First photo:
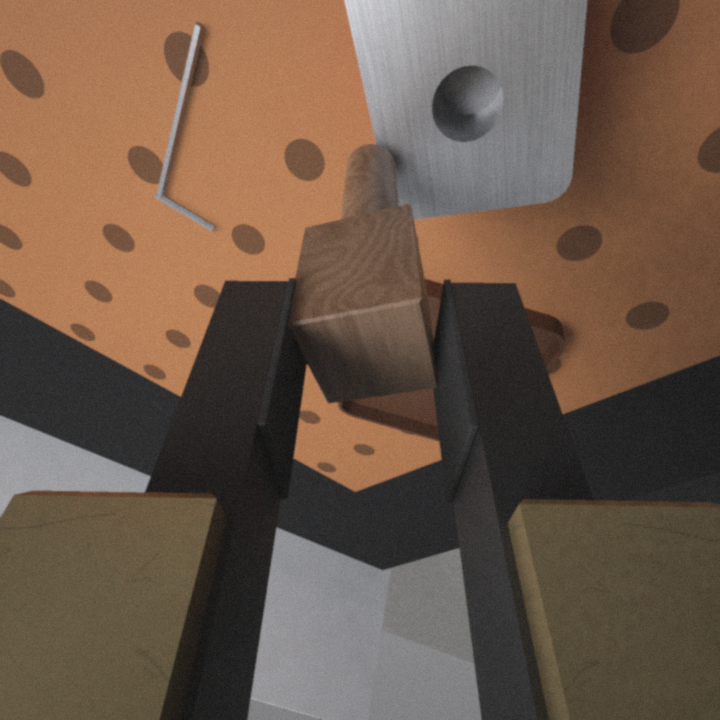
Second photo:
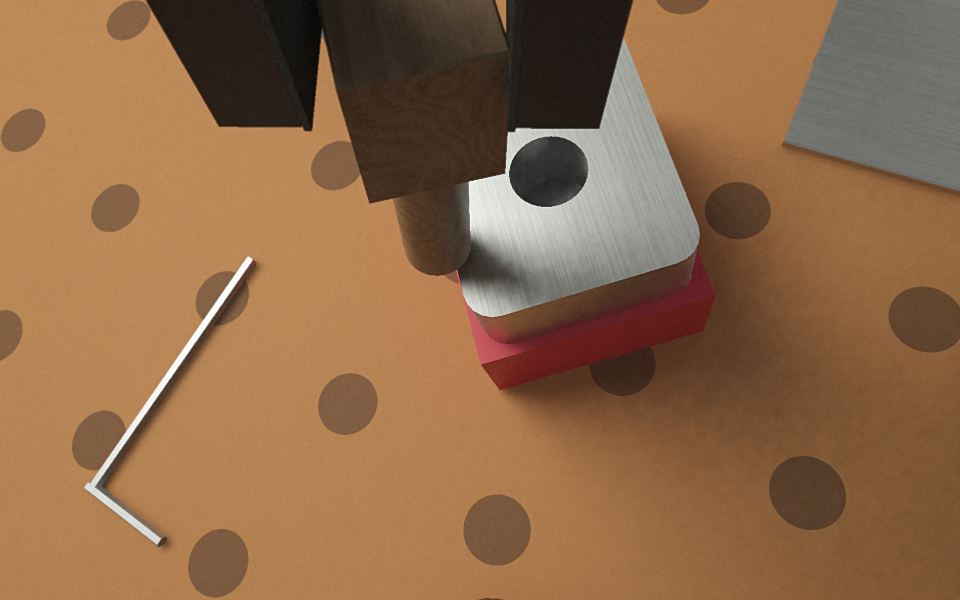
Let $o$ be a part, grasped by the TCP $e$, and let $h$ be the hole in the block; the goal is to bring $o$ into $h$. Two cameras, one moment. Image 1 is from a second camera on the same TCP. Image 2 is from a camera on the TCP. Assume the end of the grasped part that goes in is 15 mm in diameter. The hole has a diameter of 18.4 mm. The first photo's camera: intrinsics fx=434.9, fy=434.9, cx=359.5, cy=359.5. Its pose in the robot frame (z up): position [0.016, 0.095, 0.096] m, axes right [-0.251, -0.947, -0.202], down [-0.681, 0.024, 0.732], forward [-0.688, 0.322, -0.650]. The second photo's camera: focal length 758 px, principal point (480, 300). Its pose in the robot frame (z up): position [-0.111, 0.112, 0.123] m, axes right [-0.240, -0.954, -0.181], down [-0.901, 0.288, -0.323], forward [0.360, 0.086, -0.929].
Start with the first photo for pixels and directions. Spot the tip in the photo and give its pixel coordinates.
(370, 170)

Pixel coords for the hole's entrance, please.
(466, 105)

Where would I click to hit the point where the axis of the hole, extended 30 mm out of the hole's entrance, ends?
(461, 153)

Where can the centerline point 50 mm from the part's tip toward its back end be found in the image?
(369, 268)

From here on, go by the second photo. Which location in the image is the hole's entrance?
(548, 171)

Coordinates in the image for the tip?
(437, 245)

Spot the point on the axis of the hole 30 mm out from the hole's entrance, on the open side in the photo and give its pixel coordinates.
(533, 97)

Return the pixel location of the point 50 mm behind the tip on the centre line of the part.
(421, 119)

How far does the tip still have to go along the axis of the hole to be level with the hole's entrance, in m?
0.003 m

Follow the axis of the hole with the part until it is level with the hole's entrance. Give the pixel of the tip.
(440, 250)

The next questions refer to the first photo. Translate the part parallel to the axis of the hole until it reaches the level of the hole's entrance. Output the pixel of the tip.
(372, 165)

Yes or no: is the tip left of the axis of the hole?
Yes

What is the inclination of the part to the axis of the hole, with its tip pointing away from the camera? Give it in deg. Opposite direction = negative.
3

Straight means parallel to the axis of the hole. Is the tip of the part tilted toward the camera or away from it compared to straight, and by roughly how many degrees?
Away from the camera, 3°

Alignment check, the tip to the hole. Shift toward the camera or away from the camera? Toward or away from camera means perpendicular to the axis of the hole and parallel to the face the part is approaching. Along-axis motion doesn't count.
Toward

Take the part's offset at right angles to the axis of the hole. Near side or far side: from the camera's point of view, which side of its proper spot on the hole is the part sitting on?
Far side
